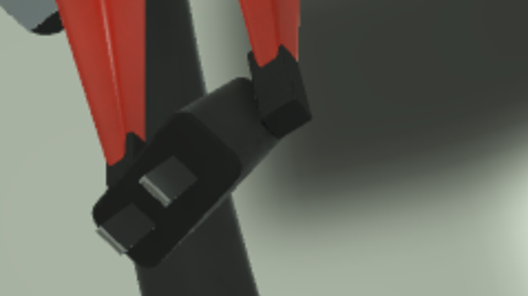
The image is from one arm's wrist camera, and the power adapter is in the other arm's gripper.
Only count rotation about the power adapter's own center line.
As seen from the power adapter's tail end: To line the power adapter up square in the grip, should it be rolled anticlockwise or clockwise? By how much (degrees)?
15° anticlockwise

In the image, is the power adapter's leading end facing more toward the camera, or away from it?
Toward

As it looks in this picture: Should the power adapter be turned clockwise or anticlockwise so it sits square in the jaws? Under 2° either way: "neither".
Clockwise

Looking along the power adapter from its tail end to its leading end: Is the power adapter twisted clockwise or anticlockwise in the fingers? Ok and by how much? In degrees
15° clockwise

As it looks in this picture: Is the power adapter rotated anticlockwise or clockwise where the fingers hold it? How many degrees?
15° anticlockwise
